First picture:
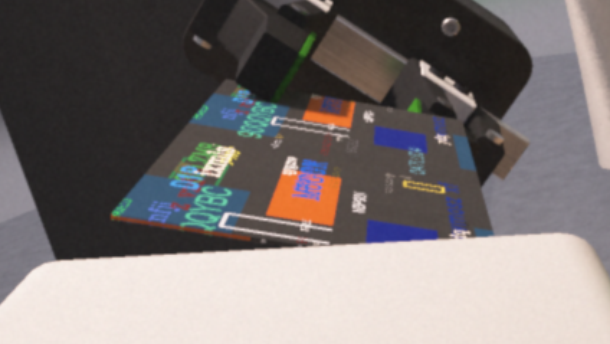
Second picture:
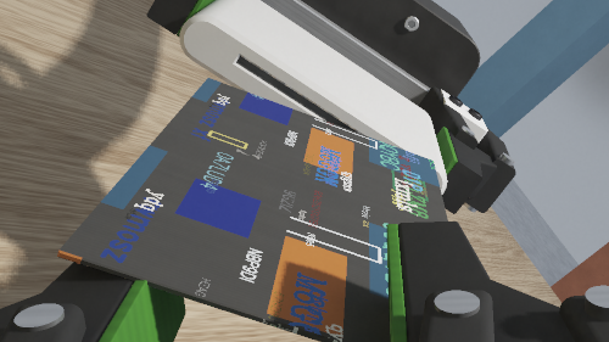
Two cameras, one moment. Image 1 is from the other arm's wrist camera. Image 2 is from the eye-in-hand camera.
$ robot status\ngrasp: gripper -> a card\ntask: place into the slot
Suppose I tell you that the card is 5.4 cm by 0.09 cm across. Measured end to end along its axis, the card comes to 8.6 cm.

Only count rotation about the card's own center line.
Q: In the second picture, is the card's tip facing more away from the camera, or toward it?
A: Away
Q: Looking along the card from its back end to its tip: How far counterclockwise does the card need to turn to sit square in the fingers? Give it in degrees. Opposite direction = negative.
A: 23
